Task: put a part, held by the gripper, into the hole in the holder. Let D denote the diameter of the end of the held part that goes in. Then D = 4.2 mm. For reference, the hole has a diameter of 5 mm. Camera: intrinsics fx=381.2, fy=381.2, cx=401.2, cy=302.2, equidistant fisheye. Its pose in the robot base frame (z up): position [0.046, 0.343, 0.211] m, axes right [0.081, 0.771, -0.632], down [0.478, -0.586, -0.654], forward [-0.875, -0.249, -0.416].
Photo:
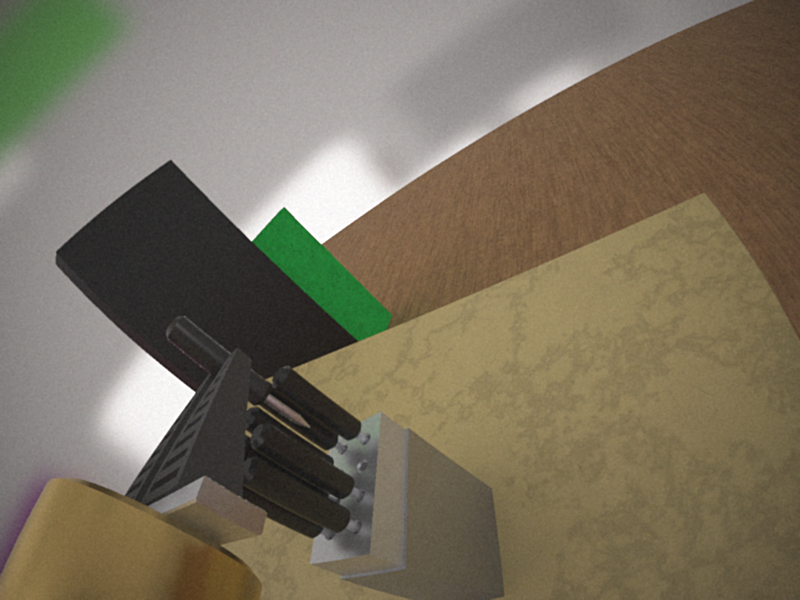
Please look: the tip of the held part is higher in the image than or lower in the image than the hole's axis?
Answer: higher
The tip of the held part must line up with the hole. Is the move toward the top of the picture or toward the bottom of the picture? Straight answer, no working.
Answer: down
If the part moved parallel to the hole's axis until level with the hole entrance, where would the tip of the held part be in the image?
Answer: (362, 462)
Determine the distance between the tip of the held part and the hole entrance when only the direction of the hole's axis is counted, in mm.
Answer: 32.1
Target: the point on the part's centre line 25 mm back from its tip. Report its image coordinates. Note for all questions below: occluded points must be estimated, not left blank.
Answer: (259, 393)
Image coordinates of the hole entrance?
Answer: (362, 465)
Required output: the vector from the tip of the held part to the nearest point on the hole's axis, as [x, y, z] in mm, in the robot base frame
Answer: [1.8, -0.4, 0.0]
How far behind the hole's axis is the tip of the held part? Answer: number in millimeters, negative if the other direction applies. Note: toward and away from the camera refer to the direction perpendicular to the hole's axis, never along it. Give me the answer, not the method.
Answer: 1.1
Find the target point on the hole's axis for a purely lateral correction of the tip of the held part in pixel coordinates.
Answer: (308, 430)
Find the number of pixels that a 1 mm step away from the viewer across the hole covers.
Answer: 1.3
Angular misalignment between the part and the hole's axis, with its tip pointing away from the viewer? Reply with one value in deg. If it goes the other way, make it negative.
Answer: -9
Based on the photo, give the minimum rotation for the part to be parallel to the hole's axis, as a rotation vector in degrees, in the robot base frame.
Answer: [-7, 6, 0]
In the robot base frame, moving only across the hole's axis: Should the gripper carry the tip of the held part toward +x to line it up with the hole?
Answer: yes
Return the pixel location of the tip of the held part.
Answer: (309, 427)
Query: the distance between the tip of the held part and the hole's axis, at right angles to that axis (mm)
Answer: 1.8
